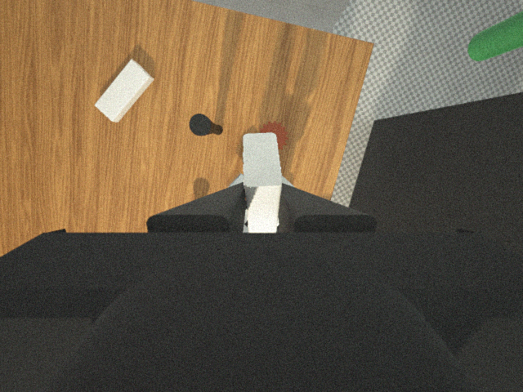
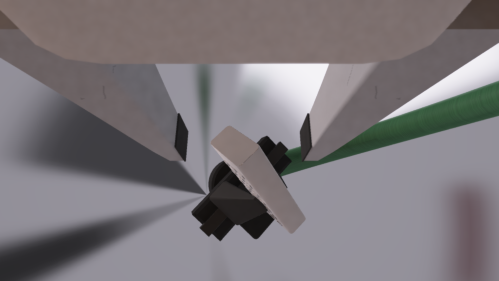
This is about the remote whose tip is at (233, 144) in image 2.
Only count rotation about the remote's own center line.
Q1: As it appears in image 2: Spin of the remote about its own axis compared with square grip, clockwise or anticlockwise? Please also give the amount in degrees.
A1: 3.5 degrees clockwise

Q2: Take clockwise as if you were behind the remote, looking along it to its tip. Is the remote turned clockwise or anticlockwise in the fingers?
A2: anticlockwise
